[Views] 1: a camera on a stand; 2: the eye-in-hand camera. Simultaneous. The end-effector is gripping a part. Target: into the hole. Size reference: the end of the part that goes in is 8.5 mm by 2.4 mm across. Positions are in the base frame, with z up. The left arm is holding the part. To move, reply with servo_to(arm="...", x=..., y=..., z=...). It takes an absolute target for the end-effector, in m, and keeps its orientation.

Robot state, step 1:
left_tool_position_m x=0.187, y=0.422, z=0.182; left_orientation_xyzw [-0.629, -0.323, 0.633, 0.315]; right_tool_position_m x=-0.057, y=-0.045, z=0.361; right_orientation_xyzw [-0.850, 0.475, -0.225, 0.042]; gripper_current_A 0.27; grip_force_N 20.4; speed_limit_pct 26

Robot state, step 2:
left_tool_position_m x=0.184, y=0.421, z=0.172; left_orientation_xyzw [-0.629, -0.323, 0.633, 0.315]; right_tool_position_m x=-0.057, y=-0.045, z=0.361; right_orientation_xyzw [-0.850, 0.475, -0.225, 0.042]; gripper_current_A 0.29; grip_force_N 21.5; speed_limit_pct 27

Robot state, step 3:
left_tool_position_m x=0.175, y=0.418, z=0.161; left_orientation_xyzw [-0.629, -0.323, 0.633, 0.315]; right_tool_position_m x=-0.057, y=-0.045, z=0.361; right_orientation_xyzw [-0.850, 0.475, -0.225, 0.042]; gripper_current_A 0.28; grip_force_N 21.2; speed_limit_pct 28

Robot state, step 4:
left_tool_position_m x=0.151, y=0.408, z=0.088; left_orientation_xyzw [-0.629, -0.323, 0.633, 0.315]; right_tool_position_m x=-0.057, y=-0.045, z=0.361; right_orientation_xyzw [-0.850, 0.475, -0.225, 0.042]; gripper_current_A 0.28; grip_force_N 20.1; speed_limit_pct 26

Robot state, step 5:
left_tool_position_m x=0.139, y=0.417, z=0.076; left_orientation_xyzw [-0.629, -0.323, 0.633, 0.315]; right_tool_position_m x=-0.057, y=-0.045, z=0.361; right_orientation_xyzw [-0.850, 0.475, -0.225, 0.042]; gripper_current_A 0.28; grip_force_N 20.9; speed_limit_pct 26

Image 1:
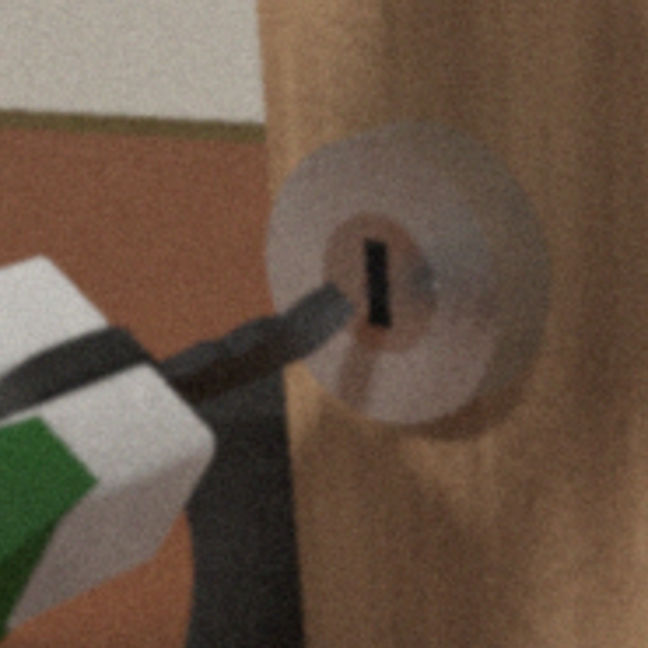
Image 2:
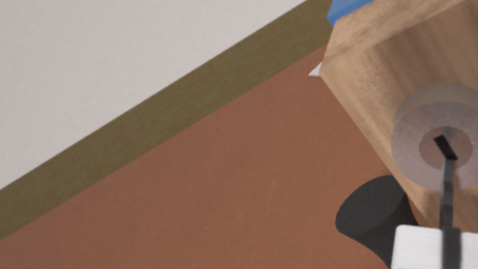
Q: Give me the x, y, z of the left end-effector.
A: x=0.139, y=0.417, z=0.076

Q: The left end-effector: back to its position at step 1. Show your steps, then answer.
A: Now at x=0.139, y=0.417, z=0.076
Move by x=0.048, y=0.005, z=0.106
x: 0.139 + 0.048 = 0.187
y: 0.417 + 0.005 = 0.422
z: 0.076 + 0.106 = 0.182
Answer: servo_to(arm="left", x=0.187, y=0.422, z=0.182)

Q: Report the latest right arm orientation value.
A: [-0.850, 0.475, -0.225, 0.042]
